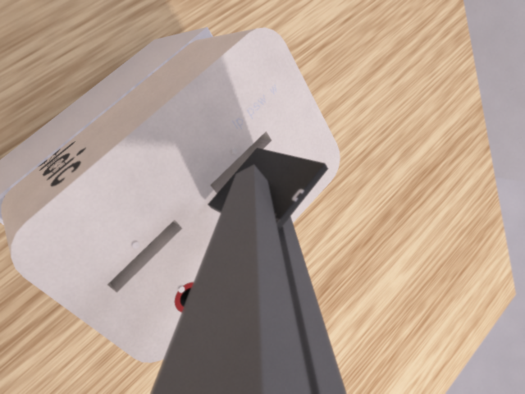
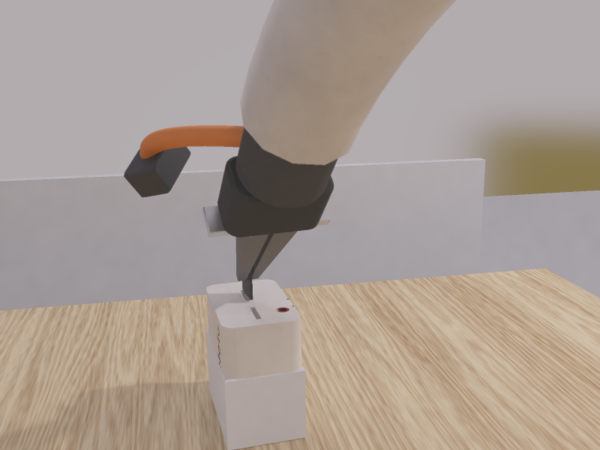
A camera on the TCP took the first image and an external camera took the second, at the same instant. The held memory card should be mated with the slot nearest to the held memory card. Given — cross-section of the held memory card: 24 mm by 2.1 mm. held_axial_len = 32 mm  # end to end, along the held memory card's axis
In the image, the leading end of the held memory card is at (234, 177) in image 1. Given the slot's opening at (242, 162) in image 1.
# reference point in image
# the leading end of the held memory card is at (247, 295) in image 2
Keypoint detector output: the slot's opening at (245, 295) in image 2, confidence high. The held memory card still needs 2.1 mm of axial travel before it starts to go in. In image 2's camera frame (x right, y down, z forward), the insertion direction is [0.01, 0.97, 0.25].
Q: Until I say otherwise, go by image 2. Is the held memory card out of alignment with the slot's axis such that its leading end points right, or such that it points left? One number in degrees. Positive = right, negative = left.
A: 0
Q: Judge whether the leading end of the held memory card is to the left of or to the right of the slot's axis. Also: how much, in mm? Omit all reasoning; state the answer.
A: right, 2 mm
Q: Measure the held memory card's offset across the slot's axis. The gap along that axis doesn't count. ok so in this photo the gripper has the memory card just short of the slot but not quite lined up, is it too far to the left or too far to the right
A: too far to the right
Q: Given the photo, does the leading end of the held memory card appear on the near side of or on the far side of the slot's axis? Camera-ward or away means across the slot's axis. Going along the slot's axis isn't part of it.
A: near side
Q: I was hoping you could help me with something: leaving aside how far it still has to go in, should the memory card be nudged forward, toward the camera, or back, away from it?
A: back
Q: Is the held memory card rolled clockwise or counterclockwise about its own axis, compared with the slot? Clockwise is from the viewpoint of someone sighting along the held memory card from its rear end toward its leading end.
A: counterclockwise
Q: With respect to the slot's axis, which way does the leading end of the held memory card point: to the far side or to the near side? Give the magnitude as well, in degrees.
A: 0°
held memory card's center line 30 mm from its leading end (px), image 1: (294, 199)
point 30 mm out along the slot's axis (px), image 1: (302, 179)
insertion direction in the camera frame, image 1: [-0.56, -0.22, 0.80]
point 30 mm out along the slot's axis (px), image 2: (244, 261)
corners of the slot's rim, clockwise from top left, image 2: (240, 290), (244, 290), (250, 300), (246, 300)
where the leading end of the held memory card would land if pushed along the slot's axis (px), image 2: (247, 297)
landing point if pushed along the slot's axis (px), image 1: (231, 176)
